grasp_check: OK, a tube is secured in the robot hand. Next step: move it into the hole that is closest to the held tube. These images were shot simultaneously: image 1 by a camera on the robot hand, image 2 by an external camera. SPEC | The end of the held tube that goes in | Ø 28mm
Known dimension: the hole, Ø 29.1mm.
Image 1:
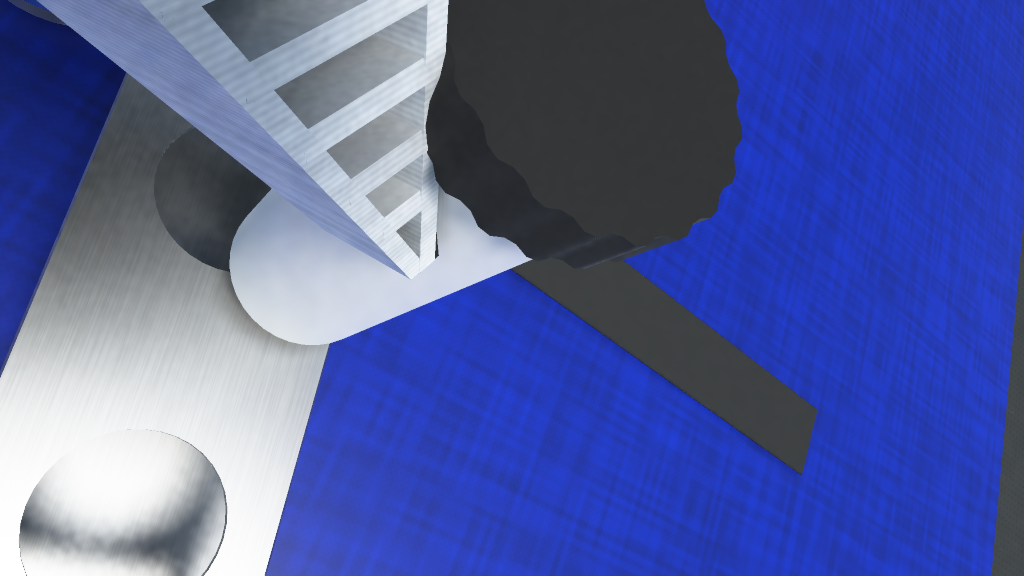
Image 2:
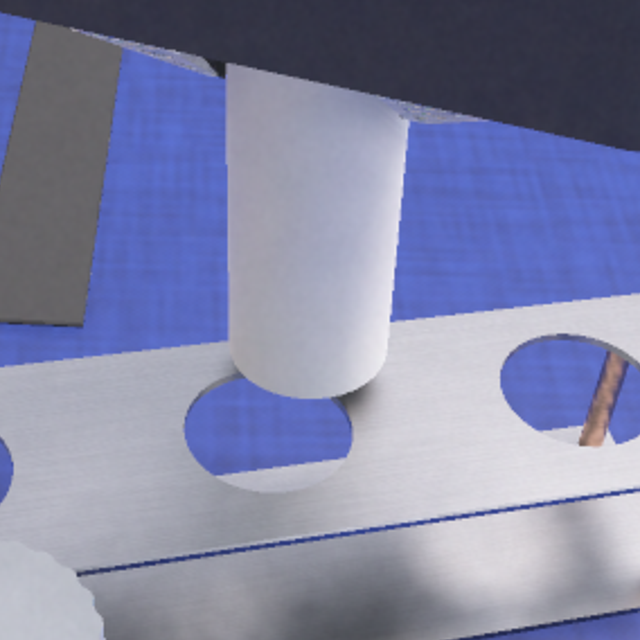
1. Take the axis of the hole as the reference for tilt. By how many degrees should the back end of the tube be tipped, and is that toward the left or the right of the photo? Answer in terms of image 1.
2°, toward the left.

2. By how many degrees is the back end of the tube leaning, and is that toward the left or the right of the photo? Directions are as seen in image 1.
2°, toward the right.

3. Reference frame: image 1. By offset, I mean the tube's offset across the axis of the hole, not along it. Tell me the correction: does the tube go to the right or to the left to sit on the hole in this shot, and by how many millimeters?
To the left, 11.7 millimeters

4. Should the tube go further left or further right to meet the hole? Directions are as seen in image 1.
left

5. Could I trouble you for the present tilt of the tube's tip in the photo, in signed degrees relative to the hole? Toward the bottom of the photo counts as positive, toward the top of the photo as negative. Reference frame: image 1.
+2°

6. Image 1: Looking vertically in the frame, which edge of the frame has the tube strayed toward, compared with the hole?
The bottom edge

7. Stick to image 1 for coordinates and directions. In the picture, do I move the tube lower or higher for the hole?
Move it higher in the picture.
